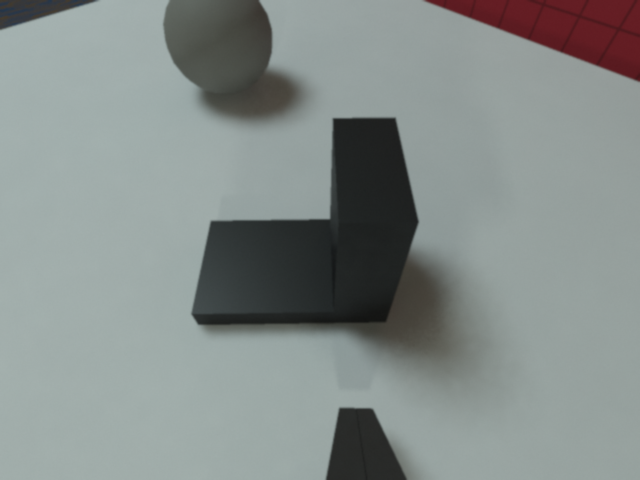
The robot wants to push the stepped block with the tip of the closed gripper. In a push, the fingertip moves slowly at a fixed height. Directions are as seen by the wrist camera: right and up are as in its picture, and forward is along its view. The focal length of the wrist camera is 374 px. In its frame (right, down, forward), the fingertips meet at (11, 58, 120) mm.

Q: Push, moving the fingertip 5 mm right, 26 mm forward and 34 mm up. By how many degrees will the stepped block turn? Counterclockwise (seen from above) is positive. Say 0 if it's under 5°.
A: 6

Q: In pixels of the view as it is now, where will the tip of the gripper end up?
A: (362, 300)

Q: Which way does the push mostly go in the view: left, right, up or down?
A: up

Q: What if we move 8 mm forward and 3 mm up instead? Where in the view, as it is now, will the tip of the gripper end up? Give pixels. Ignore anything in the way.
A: (352, 399)

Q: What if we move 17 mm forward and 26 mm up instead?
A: (350, 325)

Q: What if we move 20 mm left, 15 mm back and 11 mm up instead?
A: (288, 406)

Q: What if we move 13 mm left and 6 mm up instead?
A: (313, 402)
